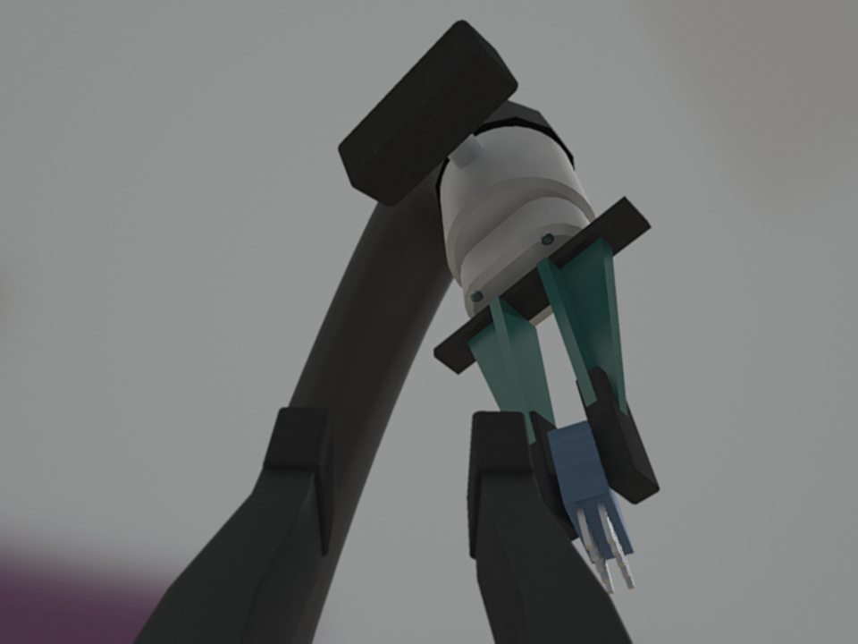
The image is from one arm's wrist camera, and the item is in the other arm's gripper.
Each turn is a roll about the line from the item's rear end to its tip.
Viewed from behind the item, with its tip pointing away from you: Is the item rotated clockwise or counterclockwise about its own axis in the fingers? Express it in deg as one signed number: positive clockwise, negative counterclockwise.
-22
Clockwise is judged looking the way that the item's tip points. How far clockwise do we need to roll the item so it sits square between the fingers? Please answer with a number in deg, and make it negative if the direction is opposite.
22
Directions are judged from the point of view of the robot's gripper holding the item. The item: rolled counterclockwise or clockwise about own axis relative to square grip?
counterclockwise
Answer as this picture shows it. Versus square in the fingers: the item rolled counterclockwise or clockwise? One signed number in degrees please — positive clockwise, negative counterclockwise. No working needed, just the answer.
22
